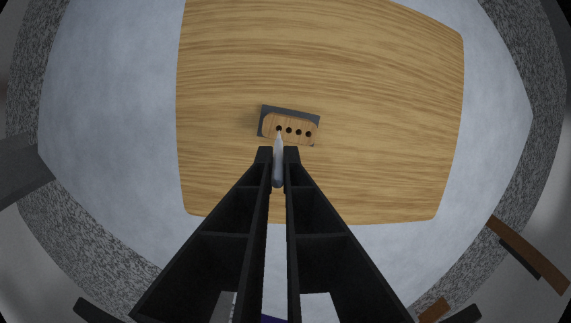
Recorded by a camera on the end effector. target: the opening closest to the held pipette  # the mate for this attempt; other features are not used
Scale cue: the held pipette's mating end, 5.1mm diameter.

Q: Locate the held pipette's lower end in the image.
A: [279, 130]
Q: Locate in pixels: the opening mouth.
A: [278, 128]
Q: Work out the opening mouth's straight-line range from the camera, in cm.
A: 20.8 cm
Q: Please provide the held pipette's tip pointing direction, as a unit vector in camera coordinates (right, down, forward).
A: [0.00, -0.41, 0.91]
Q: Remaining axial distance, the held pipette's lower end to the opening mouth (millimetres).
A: Can't tell exactly when looking along the axis: about 0 to 15 mm. A look from the side would settle it.
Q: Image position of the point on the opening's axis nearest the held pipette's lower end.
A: [278, 128]
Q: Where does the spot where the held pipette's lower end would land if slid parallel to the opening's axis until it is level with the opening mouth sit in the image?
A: [279, 130]
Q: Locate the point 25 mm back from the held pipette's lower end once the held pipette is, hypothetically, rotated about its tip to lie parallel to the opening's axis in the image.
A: [278, 134]
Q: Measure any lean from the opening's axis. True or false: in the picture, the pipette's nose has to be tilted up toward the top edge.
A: False
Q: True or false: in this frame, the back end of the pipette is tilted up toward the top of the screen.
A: False
